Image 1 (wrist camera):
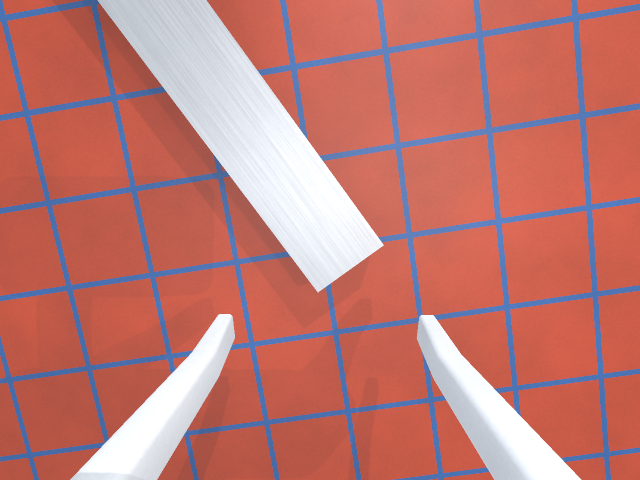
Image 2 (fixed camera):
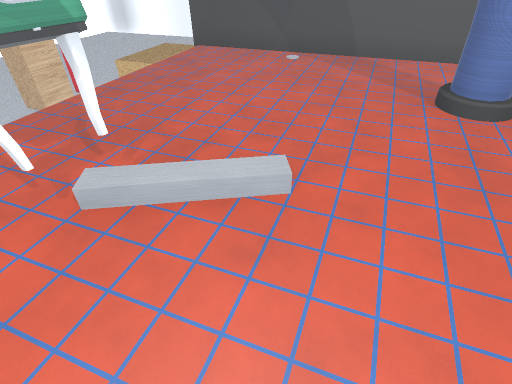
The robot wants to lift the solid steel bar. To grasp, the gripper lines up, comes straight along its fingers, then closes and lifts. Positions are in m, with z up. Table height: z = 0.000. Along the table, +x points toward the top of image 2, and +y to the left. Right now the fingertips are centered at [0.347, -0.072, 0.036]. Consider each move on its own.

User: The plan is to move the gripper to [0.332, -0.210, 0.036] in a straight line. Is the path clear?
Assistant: Yes

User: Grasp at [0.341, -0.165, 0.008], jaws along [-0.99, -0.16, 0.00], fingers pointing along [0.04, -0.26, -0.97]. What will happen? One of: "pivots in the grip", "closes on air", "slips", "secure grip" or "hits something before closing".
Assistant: secure grip

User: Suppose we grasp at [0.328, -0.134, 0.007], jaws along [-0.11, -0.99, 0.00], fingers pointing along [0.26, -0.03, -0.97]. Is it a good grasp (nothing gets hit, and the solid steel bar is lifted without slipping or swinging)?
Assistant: No.

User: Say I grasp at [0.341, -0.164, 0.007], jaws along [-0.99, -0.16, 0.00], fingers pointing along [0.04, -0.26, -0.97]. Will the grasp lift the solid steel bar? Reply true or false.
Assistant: true
